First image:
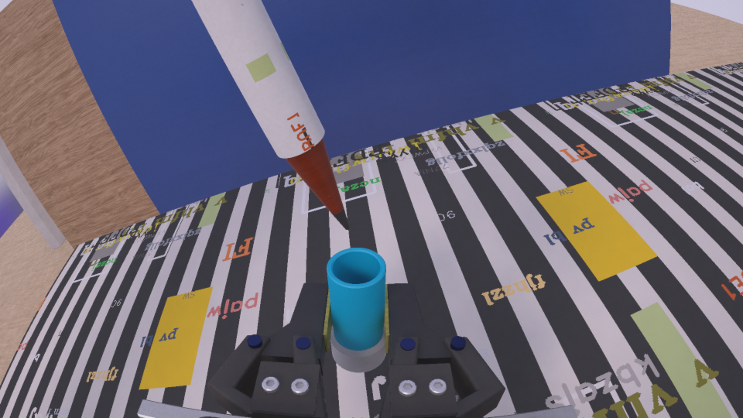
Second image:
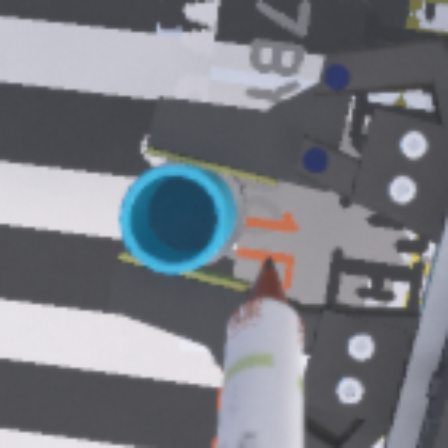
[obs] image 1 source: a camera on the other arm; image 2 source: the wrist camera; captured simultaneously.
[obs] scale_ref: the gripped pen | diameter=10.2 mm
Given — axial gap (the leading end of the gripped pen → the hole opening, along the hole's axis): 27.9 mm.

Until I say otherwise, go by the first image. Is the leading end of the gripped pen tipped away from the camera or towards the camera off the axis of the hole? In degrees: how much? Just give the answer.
away, 4°

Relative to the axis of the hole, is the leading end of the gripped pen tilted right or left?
right

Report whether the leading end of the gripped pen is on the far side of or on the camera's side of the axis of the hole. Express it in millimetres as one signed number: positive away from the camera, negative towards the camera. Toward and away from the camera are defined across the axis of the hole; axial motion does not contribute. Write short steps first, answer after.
Leading end at [347, 228], hole at [356, 265]
Gap along the axis ≈ 27.9 mm
Pushed straight in, it lands at [351, 309]
Its miss has a component of 43.0 px towards the camera
Scale that way ≈ 2.49 px/mm
Offset = 43.0 / 2.49 = 17.3 mm
Answer: -17.3
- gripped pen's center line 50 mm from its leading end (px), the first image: [235, 18]
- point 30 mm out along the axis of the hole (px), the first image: [354, 180]
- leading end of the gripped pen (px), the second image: [269, 259]
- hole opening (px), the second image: [173, 219]
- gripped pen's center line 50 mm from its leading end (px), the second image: [260, 432]
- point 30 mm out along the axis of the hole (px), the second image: [155, 226]
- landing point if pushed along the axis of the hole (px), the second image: [273, 249]

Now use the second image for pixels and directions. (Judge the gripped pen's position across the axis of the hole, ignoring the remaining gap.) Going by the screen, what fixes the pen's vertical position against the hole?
Bring it higher

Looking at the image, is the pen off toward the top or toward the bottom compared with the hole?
It's off toward the bottom of the image.
